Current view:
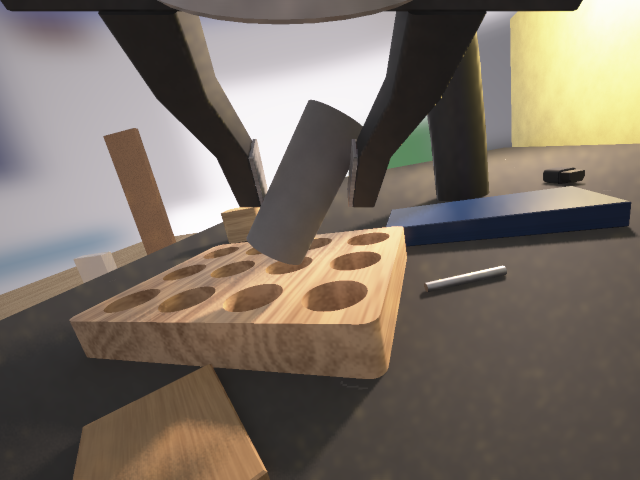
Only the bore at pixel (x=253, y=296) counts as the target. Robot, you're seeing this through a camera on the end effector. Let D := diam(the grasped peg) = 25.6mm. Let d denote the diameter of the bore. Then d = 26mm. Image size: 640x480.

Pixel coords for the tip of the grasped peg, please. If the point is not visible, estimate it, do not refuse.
(275, 249)
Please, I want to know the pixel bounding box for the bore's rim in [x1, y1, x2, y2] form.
[222, 283, 282, 312]
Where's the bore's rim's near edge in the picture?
(254, 309)
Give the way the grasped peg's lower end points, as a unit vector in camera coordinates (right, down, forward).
[-0.45, 0.87, 0.21]
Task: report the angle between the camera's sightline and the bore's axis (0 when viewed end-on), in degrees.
68°
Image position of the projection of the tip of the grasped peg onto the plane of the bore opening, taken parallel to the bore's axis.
(284, 287)
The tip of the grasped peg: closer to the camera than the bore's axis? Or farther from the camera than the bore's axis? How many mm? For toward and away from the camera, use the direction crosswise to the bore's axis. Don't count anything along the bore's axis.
farther, 1 mm
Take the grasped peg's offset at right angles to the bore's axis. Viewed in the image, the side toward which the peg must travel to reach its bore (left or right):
Left
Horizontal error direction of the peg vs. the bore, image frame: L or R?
R
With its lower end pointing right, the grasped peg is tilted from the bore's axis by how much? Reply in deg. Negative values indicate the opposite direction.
-37
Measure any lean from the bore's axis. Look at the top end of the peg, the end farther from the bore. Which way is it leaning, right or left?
Right
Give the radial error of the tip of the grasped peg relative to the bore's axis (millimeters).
14 mm
